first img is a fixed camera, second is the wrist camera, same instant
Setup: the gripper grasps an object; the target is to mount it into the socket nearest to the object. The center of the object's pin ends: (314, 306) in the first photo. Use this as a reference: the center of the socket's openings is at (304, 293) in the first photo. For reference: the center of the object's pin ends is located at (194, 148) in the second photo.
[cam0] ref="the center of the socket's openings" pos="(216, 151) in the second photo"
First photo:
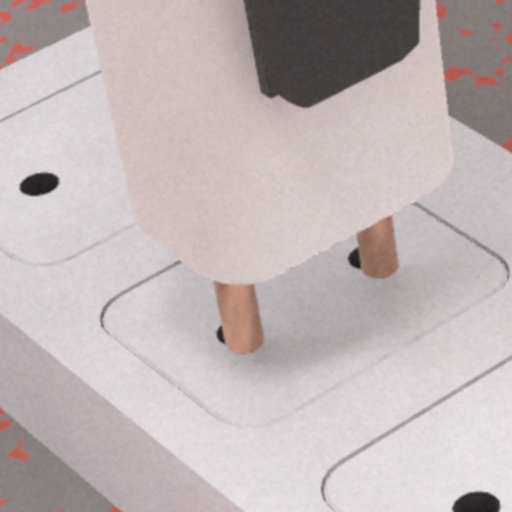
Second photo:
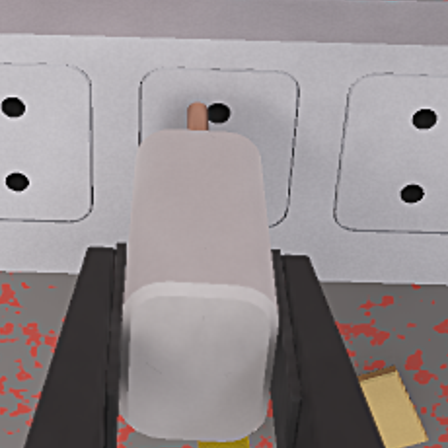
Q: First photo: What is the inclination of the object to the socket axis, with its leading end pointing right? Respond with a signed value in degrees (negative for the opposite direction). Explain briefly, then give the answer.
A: Leading end at (314, 306)
20 mm back along its center line: (289, 161)
If it were straight, that would be at (288, 161)
The difference has a component of 1.0 px right
At about 9.3 px/mm, that's 1.0 / 9.3 = 0.1 mm
Its back end leans asin(0.1 / 20) = 0° that way
Answer: 0
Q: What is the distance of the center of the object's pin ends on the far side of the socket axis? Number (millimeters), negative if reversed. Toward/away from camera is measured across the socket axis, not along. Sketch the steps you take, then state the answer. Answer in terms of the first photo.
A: The first photo: leading end at (314, 306), socket at (304, 293)
The second photo: leading end at (194, 148), socket at (216, 151)
Let g be the gap along the axis, d the offset away from the first photo's camera, and s the offset to the right in the first photo
s ≈ 0.8 mm
In the first photo it looks -1.6 mm out along the axis: 0.8 g + 0.6 d = -1.6
In the second photo it looks -4.3 mm across the axis (right is positive): 0.8 d - 0.59 s = -4.3
Solving: g = 1.6 mm, d = -4.8 mm
Answer: -4.8
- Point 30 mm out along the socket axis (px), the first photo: (265, 72)
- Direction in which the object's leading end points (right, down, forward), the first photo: [0.07, 0.74, 0.67]
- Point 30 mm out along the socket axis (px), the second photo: (222, 253)
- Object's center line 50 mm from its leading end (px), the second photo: (196, 339)
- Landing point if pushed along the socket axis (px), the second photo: (194, 143)
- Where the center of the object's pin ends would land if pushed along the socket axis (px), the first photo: (316, 317)
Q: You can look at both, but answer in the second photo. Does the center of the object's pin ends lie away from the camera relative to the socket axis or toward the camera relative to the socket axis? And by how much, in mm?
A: Toward, 2.1 mm
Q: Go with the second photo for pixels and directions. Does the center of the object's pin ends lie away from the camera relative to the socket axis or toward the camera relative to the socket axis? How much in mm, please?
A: Toward, 2.1 mm
